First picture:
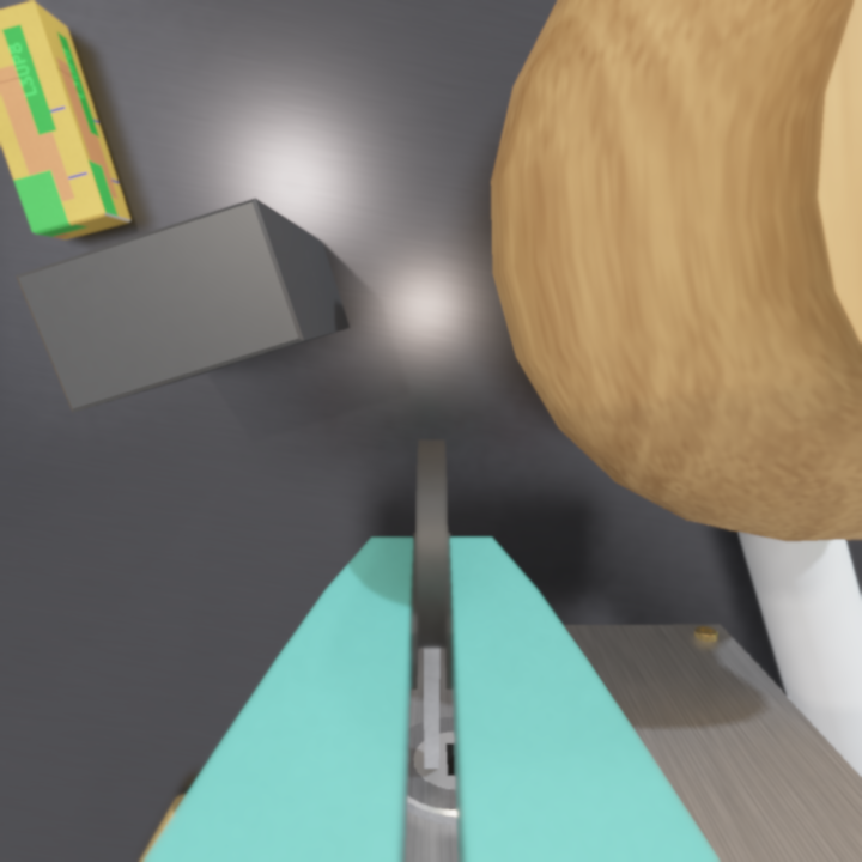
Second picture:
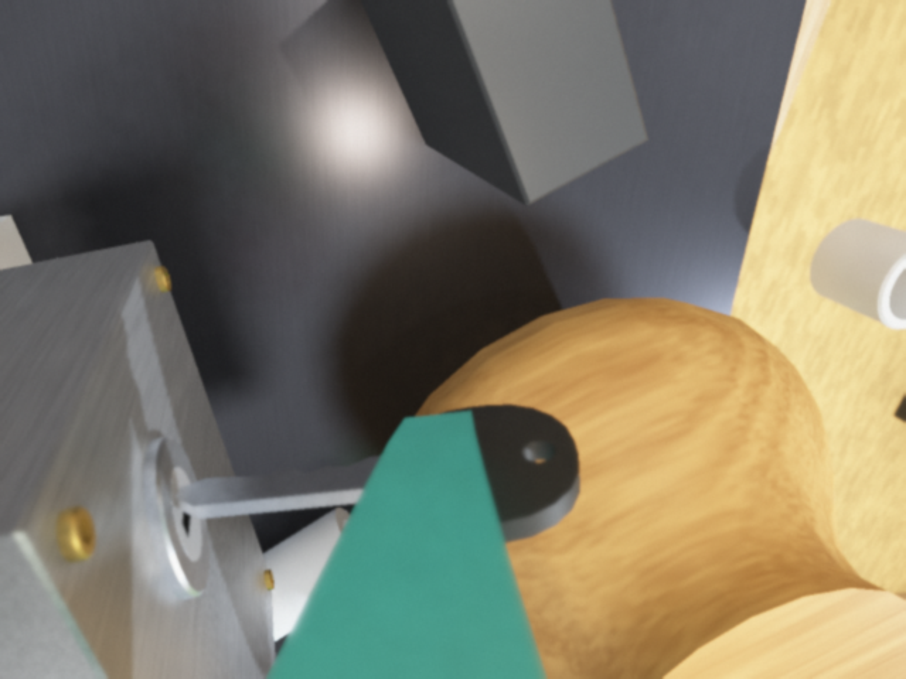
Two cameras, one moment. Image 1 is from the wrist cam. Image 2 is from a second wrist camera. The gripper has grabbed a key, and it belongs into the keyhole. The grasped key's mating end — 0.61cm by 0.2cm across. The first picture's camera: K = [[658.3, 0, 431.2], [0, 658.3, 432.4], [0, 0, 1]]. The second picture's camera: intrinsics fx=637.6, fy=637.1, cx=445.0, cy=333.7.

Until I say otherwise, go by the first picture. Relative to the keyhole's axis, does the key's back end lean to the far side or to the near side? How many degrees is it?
near side, 16°
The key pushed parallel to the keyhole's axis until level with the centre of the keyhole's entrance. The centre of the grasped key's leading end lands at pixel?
(431, 765)
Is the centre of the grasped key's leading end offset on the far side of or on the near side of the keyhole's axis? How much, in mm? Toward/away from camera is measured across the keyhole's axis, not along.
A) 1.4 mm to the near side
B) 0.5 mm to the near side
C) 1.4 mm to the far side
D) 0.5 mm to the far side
A
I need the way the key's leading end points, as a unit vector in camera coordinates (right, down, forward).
[0.00, 0.89, 0.45]
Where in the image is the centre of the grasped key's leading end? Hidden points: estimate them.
(431, 762)
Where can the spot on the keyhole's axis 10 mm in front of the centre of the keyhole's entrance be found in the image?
(456, 695)
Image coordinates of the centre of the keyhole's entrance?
(456, 758)
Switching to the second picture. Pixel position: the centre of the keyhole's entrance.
(186, 513)
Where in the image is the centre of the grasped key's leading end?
(180, 498)
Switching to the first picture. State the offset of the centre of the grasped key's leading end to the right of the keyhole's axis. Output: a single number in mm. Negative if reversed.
-3.5
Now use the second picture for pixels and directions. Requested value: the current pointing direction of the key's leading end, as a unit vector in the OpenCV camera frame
[-0.99, 0.11, 0.06]
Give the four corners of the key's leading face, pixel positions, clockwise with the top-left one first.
(180, 487), (185, 499), (180, 509), (175, 496)
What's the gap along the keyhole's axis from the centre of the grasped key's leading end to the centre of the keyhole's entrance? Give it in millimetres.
0.4 mm
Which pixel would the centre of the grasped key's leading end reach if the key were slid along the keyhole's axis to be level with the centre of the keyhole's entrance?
(177, 498)
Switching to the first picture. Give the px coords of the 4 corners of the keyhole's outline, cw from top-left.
(445, 743), (464, 743), (467, 775), (447, 775)
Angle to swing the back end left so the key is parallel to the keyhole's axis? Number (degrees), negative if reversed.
0
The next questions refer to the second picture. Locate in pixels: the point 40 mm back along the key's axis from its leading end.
(499, 465)
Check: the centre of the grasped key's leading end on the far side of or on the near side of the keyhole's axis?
near side
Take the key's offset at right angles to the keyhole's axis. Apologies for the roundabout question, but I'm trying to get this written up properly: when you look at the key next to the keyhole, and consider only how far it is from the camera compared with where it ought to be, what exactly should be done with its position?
Move it farther from the camera
